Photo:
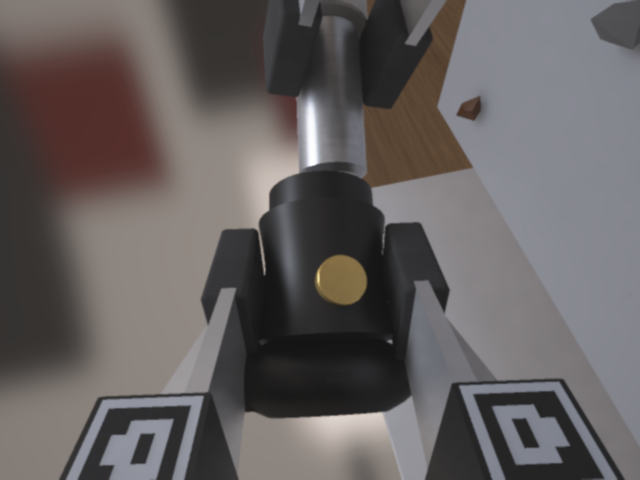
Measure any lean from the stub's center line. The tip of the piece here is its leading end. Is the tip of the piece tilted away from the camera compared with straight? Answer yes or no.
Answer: yes

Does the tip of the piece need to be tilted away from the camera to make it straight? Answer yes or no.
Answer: no

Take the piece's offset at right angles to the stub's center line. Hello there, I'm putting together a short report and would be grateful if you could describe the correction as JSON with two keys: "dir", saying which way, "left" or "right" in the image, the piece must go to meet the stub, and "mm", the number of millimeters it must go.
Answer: {"dir": "right", "mm": 4}
